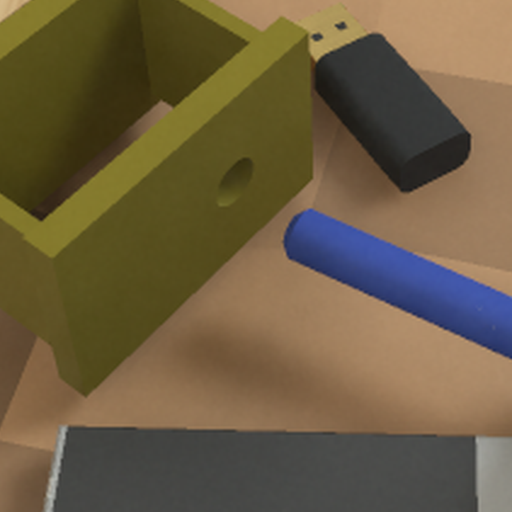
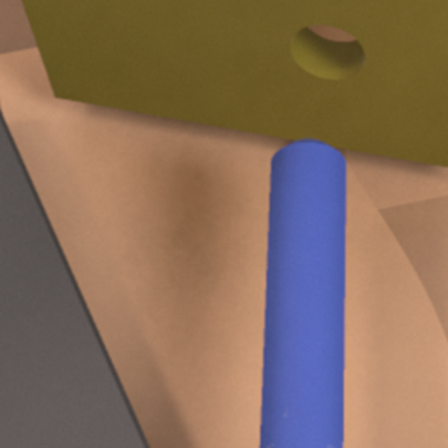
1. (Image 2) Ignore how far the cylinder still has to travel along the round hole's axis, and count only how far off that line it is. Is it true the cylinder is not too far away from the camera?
No
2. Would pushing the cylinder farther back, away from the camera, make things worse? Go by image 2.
Yes
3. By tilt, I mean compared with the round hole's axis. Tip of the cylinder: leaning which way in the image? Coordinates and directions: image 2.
Left
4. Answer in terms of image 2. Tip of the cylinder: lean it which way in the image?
Right
